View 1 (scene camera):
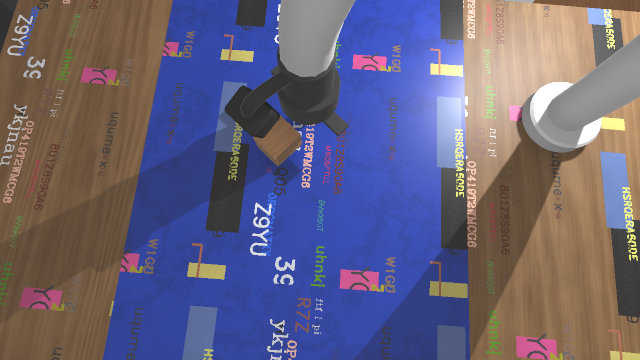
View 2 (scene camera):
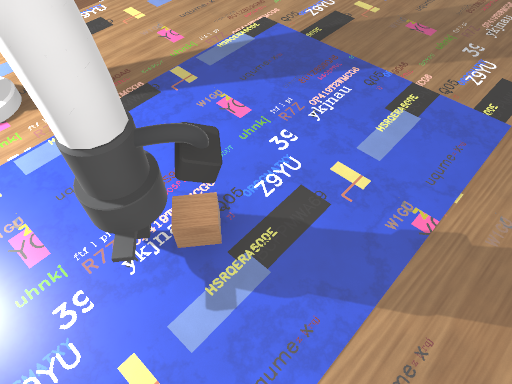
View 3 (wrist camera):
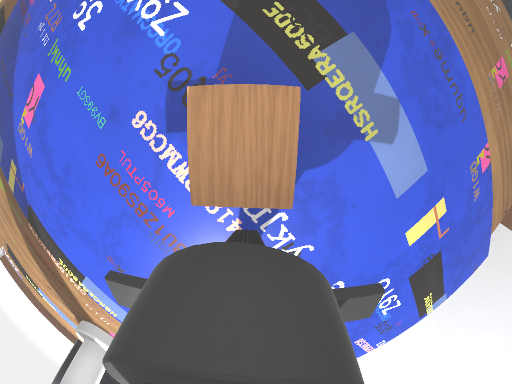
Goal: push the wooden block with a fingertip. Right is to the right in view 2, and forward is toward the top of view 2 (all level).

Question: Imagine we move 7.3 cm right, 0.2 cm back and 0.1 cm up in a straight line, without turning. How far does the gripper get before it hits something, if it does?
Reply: About 2.1 cm
